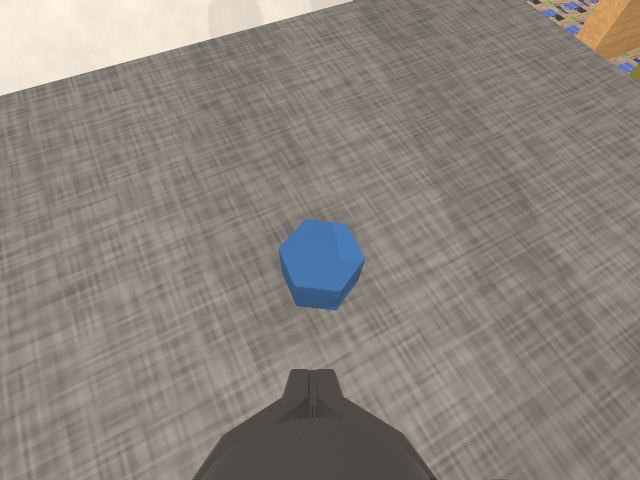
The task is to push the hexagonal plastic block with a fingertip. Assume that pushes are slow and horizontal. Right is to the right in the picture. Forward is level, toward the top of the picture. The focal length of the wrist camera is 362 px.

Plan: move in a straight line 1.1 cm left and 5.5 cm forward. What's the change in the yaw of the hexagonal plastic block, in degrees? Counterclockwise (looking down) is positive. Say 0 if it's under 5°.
-17

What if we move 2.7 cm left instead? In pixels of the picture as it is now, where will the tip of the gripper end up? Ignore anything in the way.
(251, 383)
